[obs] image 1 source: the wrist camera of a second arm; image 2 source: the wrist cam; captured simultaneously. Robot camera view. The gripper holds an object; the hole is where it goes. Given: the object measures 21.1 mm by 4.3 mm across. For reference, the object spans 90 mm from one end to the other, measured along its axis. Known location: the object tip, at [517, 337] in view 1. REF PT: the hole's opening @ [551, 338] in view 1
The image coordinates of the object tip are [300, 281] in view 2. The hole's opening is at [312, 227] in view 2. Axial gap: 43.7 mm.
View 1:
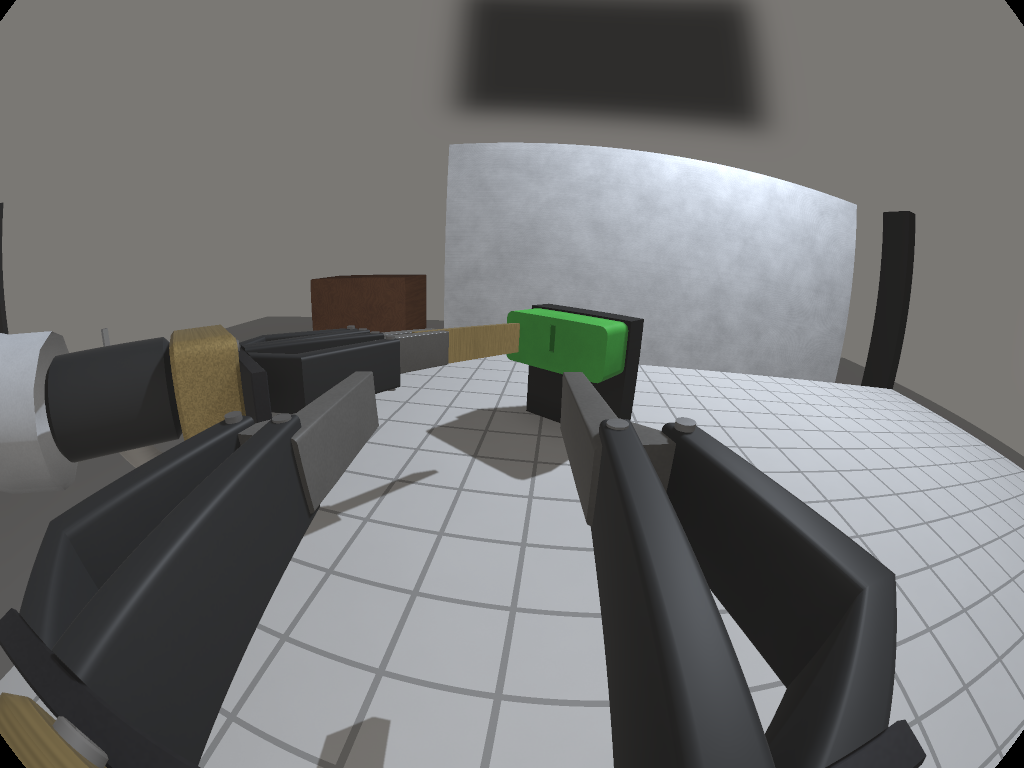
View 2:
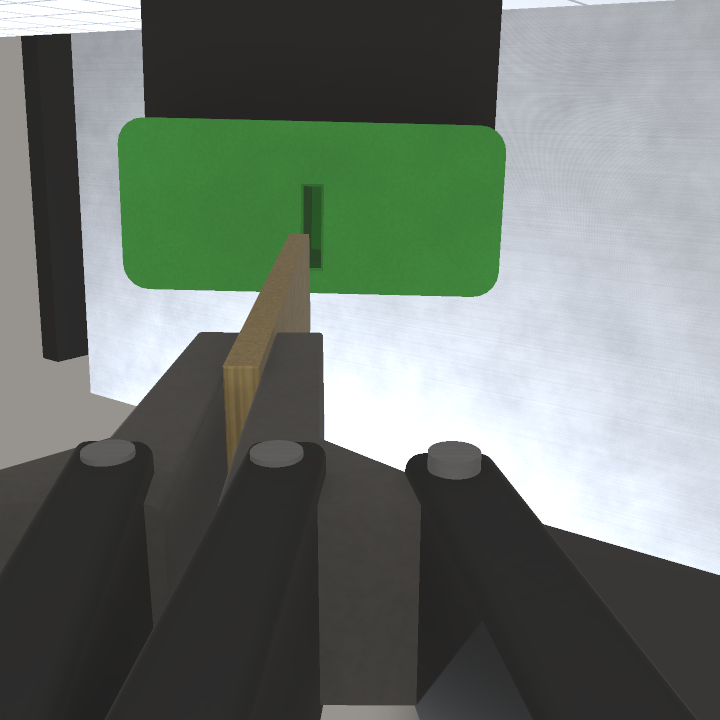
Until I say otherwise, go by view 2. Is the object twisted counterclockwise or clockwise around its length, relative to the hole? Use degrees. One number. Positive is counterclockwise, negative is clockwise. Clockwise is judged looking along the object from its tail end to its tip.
1
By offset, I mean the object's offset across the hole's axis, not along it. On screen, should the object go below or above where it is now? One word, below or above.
above
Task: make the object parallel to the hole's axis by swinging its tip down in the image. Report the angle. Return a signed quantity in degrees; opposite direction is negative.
3
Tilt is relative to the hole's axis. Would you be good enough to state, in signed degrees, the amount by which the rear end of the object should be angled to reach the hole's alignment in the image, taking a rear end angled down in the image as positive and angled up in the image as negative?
-3°
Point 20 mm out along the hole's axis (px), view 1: [536, 341]
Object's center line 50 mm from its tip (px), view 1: [465, 343]
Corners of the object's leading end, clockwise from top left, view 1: [515, 322], [520, 323], [518, 352], [514, 351]
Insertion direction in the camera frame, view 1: [0.66, -0.20, 0.72]
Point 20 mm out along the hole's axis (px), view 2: [306, 237]
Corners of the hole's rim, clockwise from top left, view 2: [303, 186], [321, 186], [320, 268], [302, 268]
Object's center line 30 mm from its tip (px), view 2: [288, 317]
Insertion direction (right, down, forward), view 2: [0.01, -0.25, 0.97]
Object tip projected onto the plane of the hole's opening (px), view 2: [312, 252]
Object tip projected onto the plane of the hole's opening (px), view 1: [552, 330]
